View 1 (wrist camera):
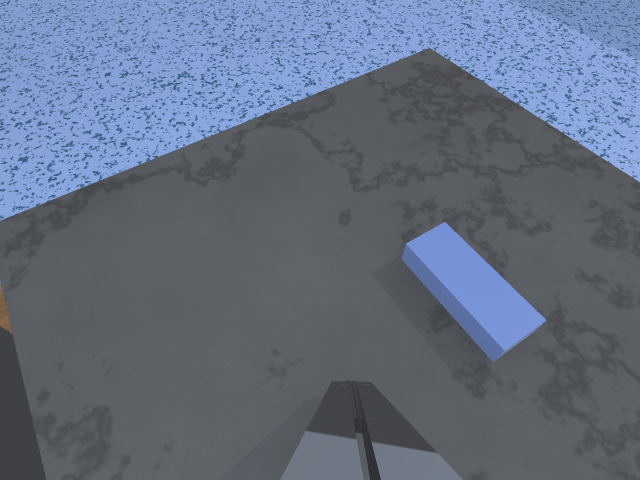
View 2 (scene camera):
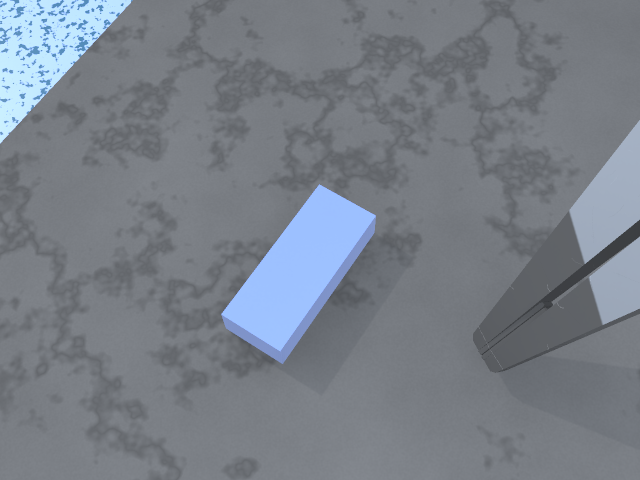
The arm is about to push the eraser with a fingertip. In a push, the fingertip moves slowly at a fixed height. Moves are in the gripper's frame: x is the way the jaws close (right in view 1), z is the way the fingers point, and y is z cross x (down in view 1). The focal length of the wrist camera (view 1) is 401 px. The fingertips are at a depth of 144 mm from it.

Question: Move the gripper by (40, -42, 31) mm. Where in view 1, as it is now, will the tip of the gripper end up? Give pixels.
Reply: (439, 264)

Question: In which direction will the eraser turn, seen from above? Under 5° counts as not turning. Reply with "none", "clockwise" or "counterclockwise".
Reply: clockwise
